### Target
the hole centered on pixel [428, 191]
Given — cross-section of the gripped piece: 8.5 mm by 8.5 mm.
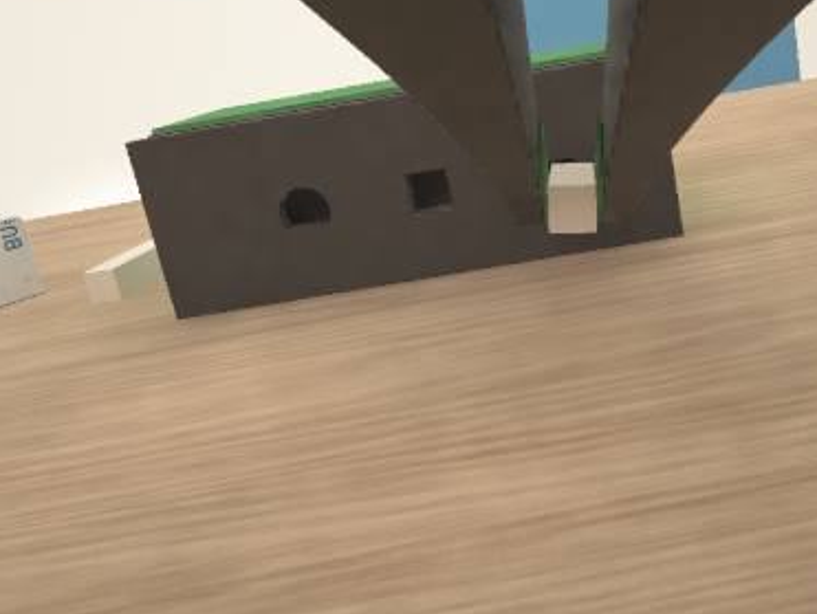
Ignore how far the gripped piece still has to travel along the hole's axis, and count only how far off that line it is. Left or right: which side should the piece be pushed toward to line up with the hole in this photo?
left
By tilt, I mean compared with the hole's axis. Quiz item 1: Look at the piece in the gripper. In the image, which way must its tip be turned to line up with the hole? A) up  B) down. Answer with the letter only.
A
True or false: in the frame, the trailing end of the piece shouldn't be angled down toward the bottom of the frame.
False
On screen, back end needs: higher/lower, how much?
Lower, 2.7°
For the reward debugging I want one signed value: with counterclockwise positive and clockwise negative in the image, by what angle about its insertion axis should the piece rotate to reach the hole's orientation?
8.0°
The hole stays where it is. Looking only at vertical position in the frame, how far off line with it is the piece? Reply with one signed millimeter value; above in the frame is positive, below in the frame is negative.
+2.9 mm
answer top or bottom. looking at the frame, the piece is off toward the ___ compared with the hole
top
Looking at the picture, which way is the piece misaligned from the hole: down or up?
Up
